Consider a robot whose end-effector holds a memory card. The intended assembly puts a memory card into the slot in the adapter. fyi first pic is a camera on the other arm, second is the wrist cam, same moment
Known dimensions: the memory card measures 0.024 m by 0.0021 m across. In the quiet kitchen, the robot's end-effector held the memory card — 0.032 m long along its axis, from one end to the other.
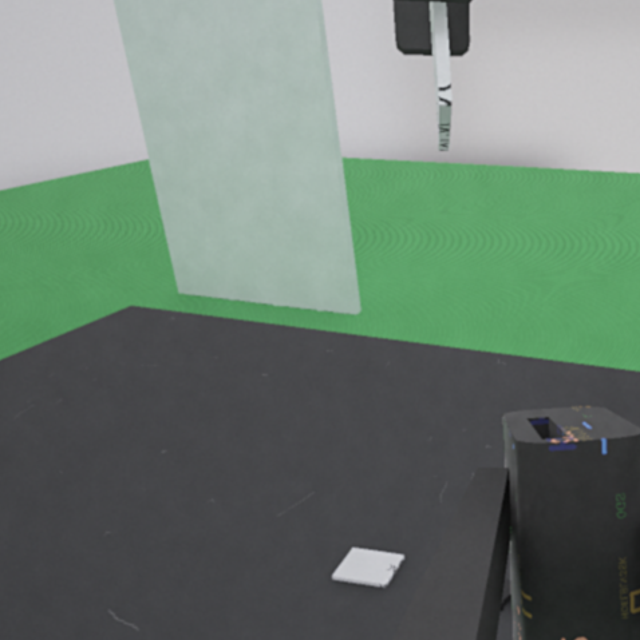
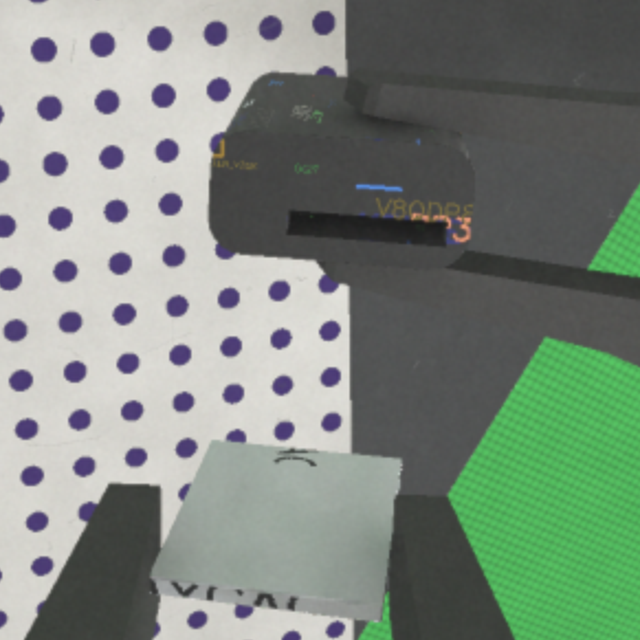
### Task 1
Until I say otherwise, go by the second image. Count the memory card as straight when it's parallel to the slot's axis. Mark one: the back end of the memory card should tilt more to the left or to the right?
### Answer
right

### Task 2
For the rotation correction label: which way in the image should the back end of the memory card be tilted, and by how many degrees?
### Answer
Right, 5°

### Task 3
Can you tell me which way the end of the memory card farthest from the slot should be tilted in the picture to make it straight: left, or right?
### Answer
Right

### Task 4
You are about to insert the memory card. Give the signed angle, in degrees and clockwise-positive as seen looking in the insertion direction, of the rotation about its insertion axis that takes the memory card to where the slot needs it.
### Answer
+2°

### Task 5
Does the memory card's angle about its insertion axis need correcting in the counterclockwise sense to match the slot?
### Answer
No.

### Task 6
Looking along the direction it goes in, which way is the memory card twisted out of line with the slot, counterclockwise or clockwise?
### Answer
It's twisted 2° counterclockwise out of line.

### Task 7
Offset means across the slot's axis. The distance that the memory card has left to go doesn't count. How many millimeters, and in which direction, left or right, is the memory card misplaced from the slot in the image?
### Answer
7 mm, left

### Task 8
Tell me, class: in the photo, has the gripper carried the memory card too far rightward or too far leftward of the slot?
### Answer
It has carried it too far leftward.

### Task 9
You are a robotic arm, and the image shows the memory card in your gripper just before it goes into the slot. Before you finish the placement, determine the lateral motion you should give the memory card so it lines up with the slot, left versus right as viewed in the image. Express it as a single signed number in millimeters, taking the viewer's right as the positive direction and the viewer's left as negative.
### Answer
+7 mm

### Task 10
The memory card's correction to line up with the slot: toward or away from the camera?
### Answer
Toward

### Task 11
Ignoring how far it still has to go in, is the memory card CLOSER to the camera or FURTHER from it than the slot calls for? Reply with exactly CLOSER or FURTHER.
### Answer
FURTHER
